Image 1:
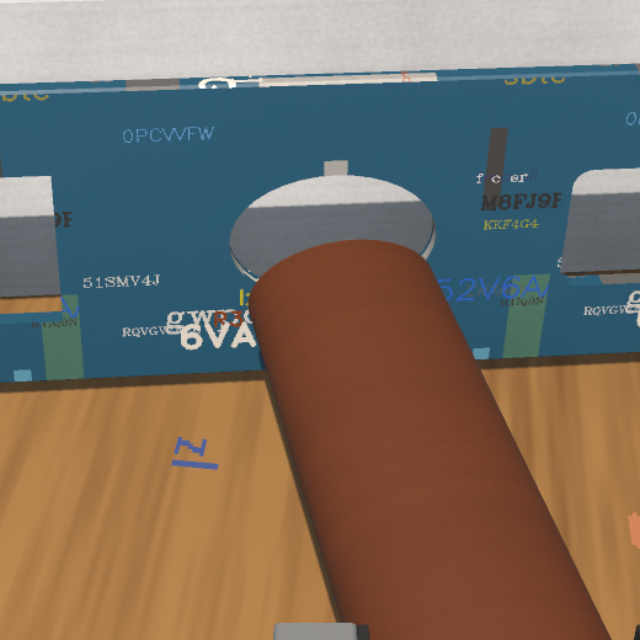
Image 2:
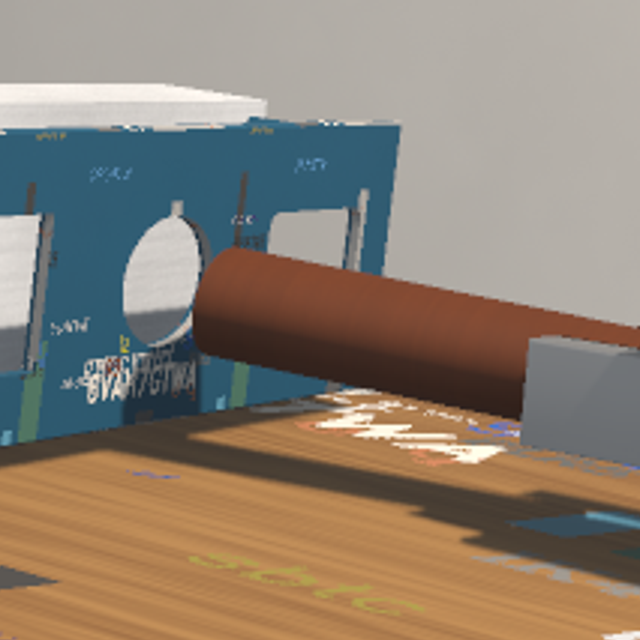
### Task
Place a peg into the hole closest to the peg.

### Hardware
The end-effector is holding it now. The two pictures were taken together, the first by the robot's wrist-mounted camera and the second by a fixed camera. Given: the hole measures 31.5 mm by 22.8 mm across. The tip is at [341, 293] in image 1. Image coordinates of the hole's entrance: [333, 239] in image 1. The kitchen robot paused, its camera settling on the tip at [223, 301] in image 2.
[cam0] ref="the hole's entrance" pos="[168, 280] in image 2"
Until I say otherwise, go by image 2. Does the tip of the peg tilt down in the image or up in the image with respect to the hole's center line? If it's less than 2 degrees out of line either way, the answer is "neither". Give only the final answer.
neither

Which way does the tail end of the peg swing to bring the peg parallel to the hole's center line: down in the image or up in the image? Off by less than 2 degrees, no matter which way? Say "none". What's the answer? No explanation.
none

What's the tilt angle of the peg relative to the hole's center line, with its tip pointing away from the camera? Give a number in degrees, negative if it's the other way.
-6
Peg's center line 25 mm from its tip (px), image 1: [387, 410]
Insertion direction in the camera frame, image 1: [-0.09, -0.53, 0.84]
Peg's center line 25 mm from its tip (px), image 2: [359, 329]
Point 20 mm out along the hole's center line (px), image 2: [270, 299]
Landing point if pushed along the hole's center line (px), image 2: [166, 291]
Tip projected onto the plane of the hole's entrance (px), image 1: [331, 249]
